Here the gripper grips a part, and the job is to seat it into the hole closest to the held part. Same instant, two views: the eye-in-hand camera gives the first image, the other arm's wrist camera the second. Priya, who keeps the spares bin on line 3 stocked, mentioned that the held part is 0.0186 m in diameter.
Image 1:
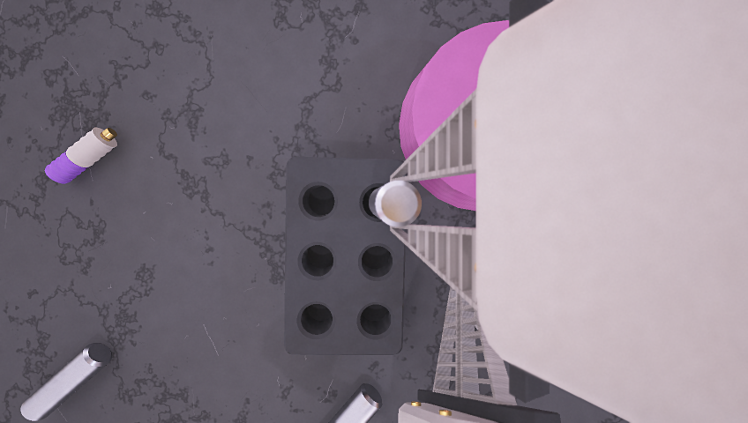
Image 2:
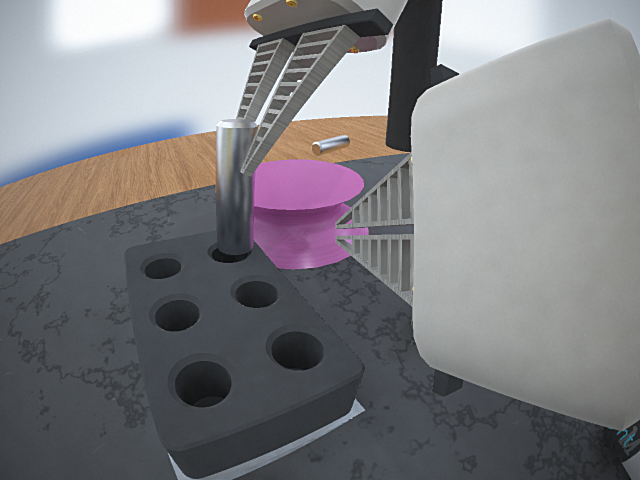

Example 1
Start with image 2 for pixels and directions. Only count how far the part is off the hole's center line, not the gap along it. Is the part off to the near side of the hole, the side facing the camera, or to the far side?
far
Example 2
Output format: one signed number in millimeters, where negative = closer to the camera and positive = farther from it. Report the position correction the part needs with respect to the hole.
-1
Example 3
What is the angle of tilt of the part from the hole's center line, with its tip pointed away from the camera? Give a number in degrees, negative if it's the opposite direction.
-1
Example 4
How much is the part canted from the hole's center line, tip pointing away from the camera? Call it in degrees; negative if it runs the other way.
-1
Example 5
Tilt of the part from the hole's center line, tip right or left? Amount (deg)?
1 deg left
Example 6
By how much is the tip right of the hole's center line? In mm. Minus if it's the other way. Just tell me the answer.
3
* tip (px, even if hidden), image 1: (384, 202)
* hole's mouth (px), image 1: (378, 202)
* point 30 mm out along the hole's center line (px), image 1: (382, 203)
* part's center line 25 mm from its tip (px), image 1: (388, 202)
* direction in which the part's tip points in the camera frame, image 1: [-0.06, -0.03, 1.00]
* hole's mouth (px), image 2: (229, 250)
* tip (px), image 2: (235, 249)
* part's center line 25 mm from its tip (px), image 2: (235, 203)
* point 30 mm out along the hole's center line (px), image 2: (227, 195)
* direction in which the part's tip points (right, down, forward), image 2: [-0.11, 0.88, 0.46]
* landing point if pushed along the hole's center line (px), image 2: (235, 249)
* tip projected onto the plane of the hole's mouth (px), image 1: (384, 202)
